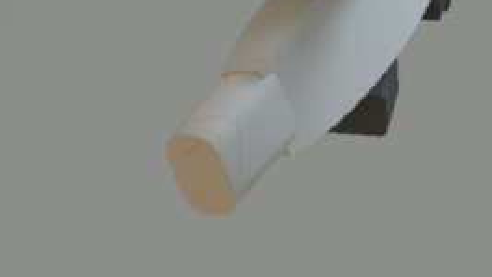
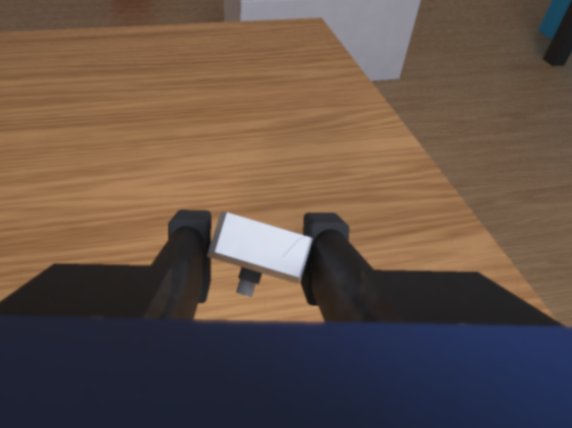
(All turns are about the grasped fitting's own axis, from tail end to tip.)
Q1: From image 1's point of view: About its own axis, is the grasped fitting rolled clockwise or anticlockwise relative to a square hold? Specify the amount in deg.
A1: 16 degrees anticlockwise
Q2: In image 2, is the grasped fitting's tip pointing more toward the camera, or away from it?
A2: away
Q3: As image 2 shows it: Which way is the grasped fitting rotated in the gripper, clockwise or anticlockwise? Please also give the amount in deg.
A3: 16 degrees clockwise
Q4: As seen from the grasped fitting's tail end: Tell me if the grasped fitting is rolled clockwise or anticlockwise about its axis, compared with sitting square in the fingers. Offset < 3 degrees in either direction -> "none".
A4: clockwise
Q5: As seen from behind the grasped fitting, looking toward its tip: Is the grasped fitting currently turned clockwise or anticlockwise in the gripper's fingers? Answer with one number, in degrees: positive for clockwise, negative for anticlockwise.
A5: 16
